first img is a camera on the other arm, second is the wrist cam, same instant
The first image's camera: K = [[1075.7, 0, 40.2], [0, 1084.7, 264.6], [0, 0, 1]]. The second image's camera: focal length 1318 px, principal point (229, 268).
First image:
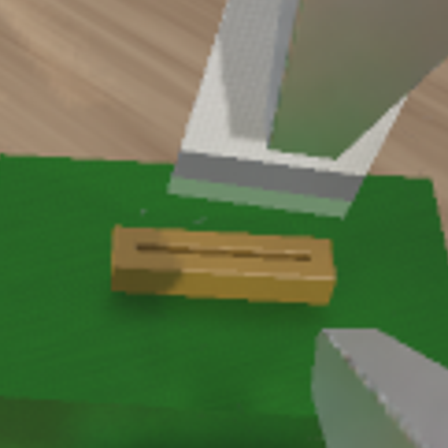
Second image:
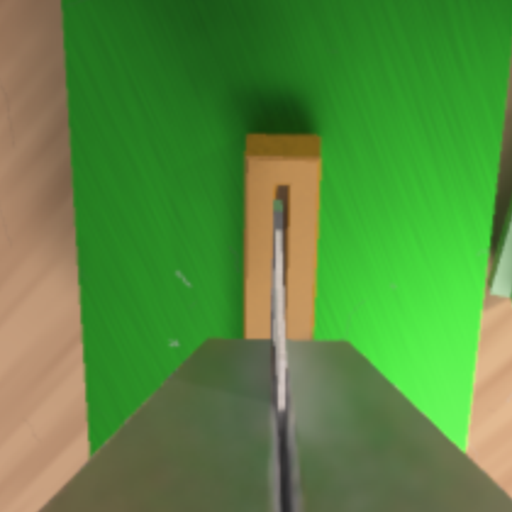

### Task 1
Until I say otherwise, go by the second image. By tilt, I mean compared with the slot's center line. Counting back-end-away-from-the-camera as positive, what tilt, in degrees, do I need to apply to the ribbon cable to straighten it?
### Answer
7 degrees
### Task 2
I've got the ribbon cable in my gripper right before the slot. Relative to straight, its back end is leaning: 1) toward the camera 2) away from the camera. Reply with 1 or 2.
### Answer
1
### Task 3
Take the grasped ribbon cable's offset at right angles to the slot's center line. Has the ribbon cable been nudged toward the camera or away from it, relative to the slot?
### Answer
Toward it
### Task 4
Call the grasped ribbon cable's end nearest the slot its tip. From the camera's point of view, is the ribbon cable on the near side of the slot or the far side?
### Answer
The near side.
